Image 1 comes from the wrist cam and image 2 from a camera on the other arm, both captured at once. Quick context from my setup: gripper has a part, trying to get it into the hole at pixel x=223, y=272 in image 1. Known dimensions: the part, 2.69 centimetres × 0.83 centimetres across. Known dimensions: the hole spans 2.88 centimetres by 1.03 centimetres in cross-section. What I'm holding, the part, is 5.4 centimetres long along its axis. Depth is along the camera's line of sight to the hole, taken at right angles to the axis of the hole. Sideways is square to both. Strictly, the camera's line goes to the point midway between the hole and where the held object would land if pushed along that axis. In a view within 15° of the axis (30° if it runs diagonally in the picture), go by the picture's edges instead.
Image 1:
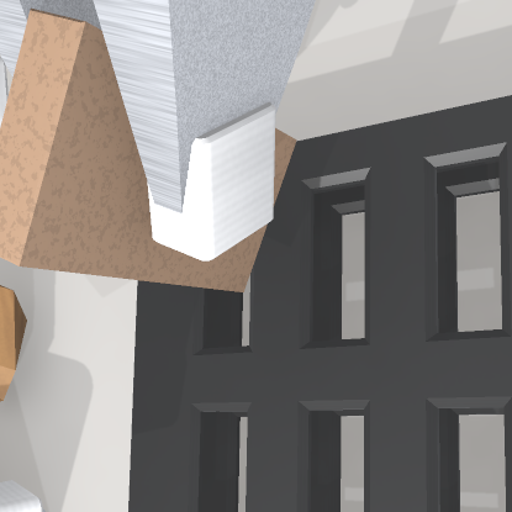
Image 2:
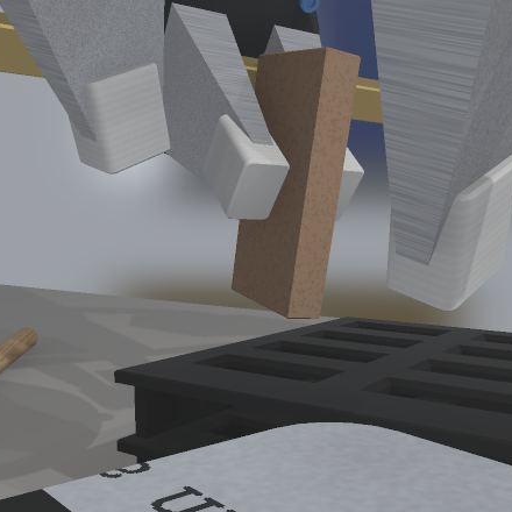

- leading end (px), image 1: (250, 211)
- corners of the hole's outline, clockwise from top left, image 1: (203, 205), (248, 197), (245, 344), (199, 347)
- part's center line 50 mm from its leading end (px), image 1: (48, 146)
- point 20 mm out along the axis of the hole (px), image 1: (166, 245)
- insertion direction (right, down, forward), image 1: [0.51, 0.12, 0.85]
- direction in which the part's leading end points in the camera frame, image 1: [0.51, -0.04, 0.86]
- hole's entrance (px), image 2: (266, 366)
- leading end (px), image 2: (272, 303)
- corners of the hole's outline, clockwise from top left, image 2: (199, 362), (228, 355), (337, 371), (312, 380)
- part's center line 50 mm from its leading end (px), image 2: (304, 75)
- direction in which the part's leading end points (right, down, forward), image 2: [-0.15, 0.95, 0.27]
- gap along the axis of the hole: 12.2 mm
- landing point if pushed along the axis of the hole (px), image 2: (272, 354)
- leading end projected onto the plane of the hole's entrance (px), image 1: (280, 231)
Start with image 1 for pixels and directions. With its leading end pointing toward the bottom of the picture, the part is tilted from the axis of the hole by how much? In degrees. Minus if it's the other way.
-8
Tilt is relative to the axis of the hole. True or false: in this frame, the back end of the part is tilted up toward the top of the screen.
False
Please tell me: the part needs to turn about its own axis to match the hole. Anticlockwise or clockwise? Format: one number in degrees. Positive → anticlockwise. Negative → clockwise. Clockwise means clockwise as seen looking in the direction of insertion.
+25
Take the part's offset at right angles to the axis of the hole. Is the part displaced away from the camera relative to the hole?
No
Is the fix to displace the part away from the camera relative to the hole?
Yes
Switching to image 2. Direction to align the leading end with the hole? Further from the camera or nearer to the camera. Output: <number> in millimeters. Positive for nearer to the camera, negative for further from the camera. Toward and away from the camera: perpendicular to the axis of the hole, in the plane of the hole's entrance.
+13.7
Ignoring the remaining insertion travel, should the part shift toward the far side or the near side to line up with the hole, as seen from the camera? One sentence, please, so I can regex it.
It should shift toward the near side.
